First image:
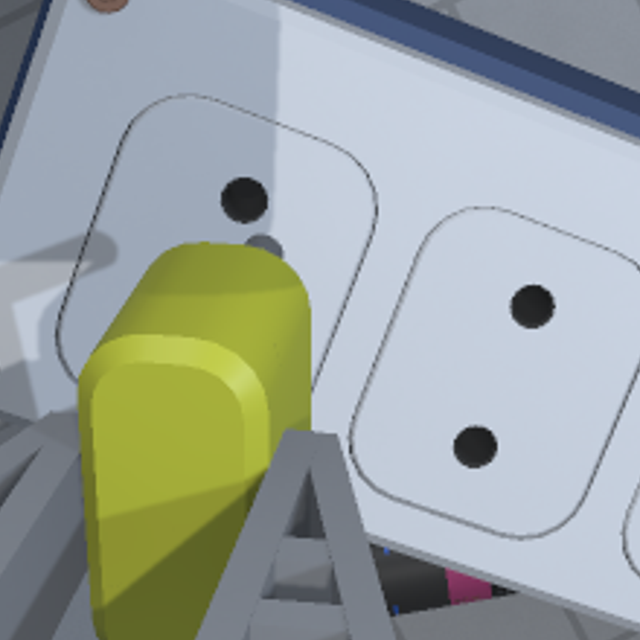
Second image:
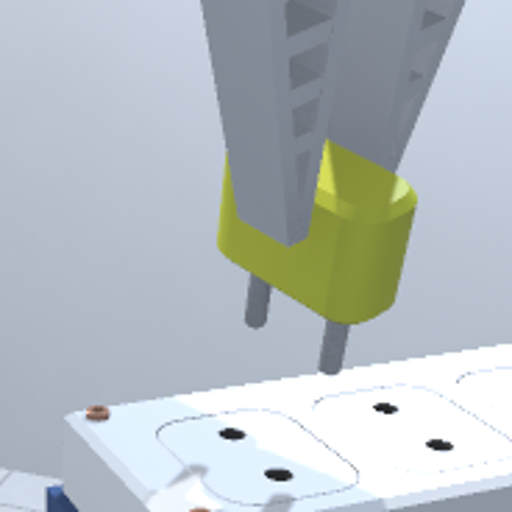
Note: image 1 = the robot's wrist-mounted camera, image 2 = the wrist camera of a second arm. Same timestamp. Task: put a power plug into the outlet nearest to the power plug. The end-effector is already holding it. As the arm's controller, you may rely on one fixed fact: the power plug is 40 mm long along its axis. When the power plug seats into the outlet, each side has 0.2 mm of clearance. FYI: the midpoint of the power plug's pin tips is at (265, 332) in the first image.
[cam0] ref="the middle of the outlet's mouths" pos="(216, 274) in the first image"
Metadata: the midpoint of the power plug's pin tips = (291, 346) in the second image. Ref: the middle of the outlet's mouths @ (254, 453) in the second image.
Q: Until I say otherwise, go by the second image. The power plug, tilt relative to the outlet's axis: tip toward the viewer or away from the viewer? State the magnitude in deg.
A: away, 16 degrees

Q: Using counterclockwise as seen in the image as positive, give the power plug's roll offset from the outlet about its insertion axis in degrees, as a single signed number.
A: 19

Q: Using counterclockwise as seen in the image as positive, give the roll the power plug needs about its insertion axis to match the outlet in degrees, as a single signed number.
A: -19

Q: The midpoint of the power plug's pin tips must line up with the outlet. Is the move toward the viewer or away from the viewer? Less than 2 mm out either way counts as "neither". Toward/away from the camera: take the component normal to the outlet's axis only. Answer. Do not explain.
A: toward

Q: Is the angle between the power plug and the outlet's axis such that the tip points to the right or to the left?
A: left

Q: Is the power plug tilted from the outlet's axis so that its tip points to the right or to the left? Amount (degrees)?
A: left, 3 degrees

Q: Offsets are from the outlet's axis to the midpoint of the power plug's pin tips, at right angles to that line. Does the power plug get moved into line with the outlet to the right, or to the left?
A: left
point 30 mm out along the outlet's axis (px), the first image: (206, 333)
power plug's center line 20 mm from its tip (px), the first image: (223, 420)
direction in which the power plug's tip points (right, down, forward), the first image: [0.07, -0.44, 0.90]
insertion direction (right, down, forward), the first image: [-0.13, -0.24, 0.96]
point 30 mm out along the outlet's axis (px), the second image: (267, 310)
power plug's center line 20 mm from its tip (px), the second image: (305, 259)
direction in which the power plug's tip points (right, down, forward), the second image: [0.00, 0.73, 0.68]
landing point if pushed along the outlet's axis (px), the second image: (281, 448)
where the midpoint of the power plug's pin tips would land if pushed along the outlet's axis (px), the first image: (267, 290)
